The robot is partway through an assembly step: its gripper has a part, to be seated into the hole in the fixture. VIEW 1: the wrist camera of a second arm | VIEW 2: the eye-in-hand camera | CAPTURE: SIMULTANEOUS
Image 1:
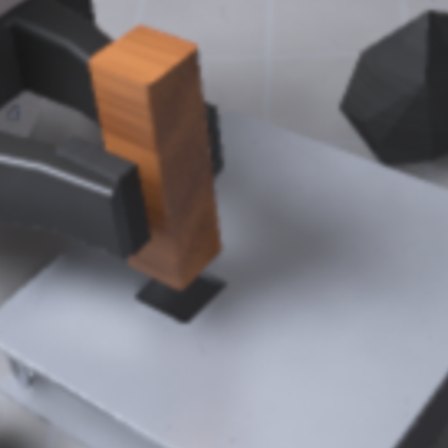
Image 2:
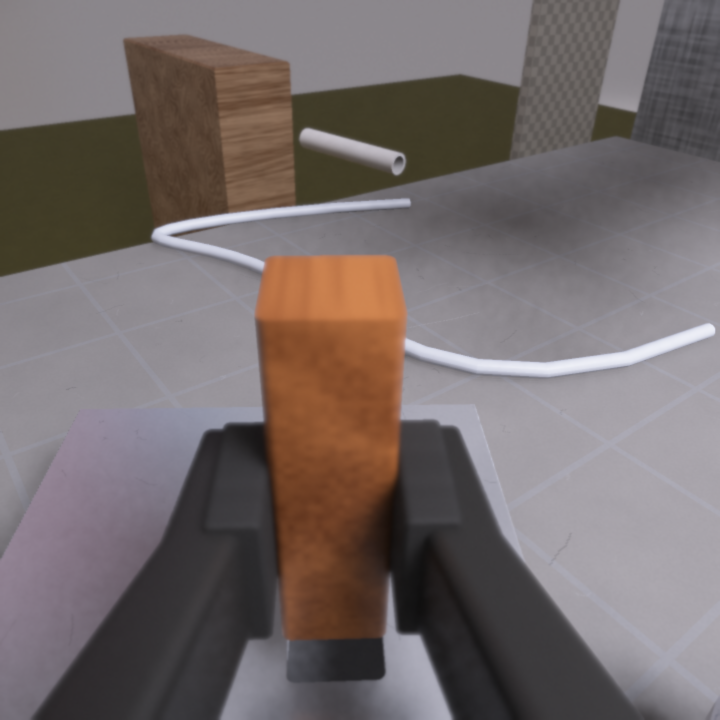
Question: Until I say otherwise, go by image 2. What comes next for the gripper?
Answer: It's lined up and straight, so guide it straight in.
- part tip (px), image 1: (175, 256)
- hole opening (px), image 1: (180, 290)
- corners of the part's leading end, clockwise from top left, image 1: (126, 263), (170, 223), (224, 248), (181, 291)
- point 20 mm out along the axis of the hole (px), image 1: (171, 234)
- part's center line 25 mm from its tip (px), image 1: (163, 180)
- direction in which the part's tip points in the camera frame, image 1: [0.05, 0.82, 0.57]
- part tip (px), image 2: (334, 593)
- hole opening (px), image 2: (335, 635)
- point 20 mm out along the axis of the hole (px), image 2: (335, 564)
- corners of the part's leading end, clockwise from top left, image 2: (287, 555), (379, 552), (387, 637), (281, 640)
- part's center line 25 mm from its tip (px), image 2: (333, 491)
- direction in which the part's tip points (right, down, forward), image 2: [-0.02, 0.83, 0.55]
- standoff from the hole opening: 12.2 mm
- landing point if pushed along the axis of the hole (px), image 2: (334, 635)
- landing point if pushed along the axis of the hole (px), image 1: (181, 290)
